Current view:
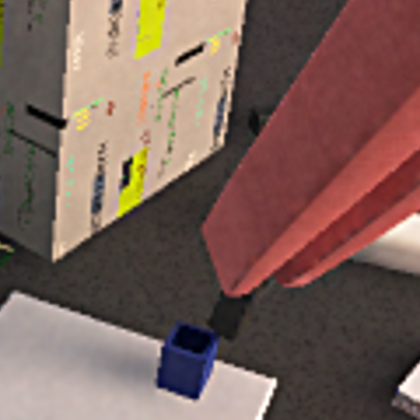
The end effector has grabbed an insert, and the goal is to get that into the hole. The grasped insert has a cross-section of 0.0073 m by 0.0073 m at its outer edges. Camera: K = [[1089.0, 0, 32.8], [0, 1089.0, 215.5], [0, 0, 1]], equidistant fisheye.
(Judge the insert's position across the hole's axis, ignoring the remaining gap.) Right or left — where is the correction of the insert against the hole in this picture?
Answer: Left
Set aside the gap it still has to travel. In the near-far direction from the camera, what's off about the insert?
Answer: It's too far from the camera.
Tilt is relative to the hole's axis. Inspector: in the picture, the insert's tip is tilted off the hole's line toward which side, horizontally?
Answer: Left
